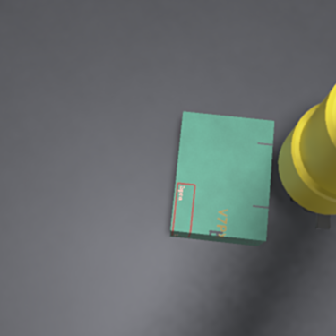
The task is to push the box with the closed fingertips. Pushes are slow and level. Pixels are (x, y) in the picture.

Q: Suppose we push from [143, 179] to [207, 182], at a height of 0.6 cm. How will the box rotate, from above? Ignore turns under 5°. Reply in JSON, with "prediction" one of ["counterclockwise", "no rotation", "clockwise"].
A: {"prediction": "no rotation"}
